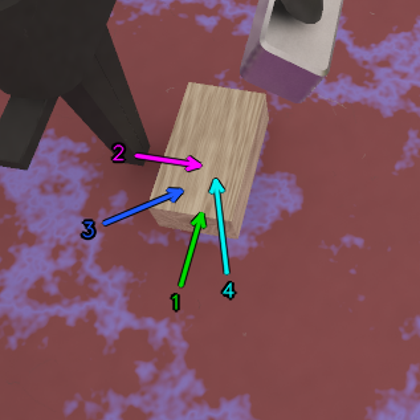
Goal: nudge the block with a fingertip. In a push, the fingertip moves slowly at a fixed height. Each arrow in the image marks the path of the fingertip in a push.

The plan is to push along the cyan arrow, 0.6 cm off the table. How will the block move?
It slides along with almost no turn.
